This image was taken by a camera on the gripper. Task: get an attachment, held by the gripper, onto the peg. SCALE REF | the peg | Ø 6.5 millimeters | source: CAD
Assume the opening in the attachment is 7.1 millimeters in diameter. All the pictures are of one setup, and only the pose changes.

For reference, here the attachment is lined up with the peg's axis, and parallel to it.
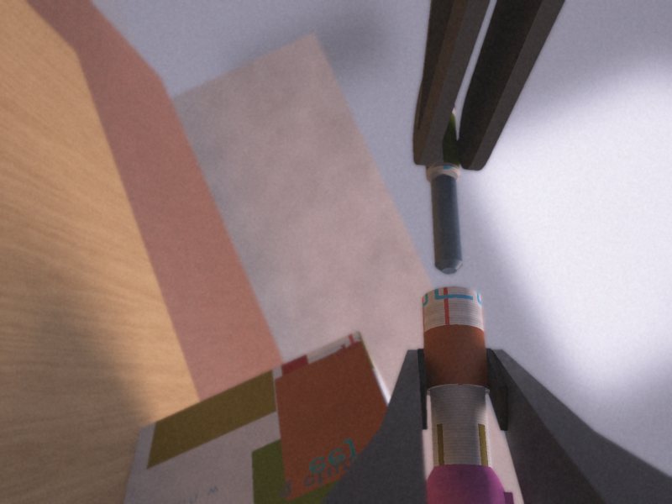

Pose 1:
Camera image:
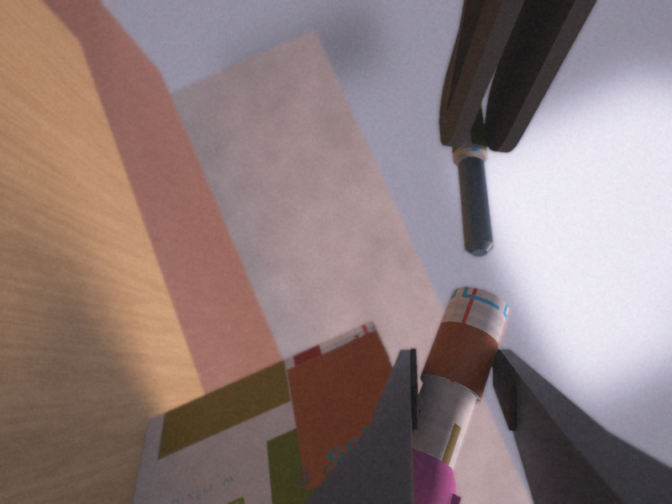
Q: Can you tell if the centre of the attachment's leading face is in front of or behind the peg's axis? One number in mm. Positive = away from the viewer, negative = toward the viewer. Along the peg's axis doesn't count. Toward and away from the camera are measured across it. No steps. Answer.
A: 3
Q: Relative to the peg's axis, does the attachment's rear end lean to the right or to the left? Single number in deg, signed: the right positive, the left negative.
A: -22
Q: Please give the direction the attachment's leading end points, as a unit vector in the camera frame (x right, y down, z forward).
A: [0.41, -0.82, 0.41]
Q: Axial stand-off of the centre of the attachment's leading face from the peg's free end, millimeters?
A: 10 mm

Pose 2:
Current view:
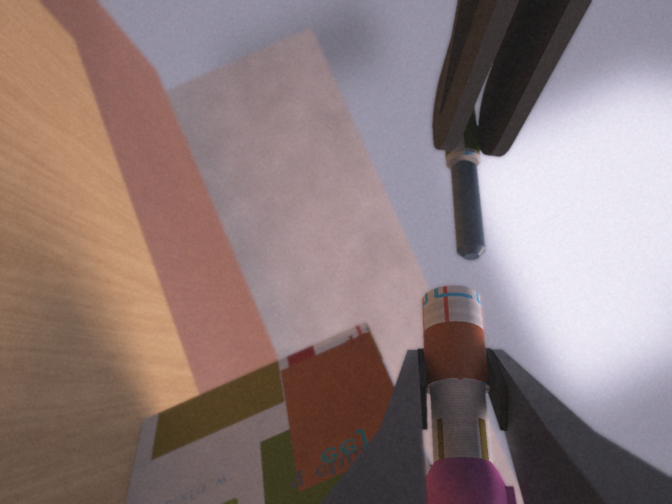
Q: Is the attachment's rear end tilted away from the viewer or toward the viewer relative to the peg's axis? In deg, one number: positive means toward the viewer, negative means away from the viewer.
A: 5
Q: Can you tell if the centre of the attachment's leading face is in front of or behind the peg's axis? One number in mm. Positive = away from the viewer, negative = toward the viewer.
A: 3
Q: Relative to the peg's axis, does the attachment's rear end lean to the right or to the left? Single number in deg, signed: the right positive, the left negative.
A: 0
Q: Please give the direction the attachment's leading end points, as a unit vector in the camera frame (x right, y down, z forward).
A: [0.05, -0.83, 0.55]
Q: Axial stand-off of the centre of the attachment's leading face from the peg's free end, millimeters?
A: 8 mm

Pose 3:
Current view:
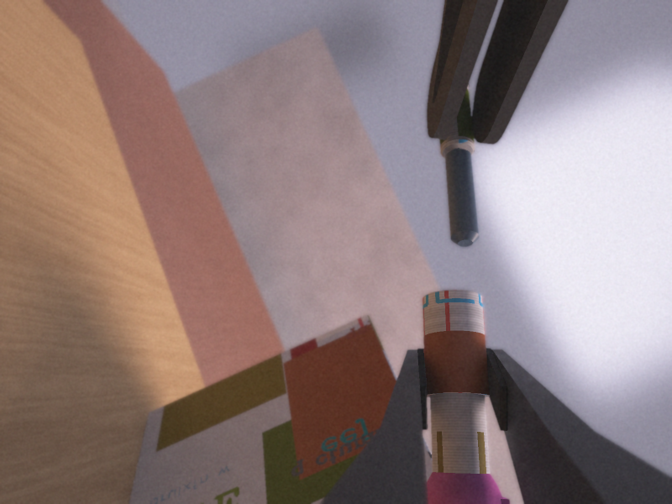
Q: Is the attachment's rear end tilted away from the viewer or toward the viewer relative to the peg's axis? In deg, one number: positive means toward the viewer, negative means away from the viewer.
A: -8
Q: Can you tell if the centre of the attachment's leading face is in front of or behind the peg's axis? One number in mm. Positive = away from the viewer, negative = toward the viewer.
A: 1
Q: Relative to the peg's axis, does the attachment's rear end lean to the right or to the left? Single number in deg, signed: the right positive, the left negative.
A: -1
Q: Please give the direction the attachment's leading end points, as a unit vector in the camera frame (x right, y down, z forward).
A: [0.02, -0.94, 0.35]
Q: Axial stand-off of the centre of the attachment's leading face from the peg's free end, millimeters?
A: 13 mm

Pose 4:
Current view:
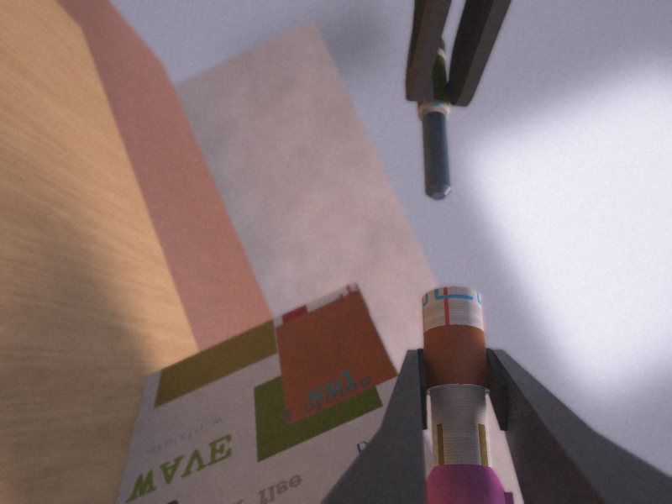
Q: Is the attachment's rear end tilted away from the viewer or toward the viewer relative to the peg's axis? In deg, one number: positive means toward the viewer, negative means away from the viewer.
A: 0
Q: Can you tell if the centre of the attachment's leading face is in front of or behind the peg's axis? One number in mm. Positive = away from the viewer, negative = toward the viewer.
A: 1
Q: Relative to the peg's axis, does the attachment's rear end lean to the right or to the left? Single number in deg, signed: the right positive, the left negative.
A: 0
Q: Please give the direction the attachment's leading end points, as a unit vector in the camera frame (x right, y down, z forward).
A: [0.04, -0.88, 0.48]
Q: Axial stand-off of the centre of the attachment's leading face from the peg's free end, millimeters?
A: 27 mm

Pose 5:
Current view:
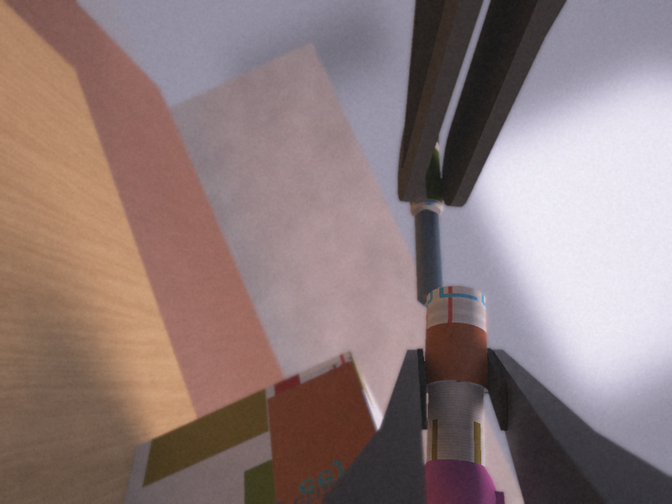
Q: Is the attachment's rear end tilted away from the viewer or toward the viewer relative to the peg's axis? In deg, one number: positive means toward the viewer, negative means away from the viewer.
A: 3
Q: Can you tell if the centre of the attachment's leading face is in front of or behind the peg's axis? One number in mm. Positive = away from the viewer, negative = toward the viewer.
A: -7
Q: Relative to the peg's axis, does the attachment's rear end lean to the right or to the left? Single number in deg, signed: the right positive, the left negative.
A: -4
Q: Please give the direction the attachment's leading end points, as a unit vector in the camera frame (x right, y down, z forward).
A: [0.11, -0.85, 0.51]
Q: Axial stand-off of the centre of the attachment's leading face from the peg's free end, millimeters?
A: 2 mm

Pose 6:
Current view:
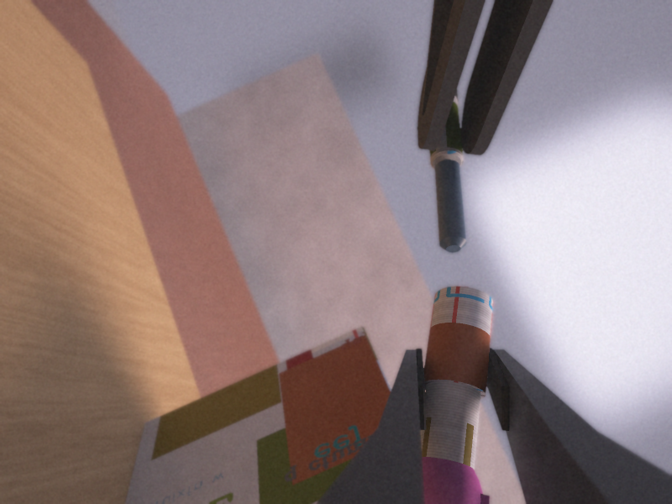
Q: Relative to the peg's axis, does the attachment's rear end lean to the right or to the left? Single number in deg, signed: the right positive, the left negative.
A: -10
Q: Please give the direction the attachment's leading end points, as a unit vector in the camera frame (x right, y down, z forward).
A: [0.21, -0.85, 0.48]
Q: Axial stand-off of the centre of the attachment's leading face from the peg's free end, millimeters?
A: 13 mm
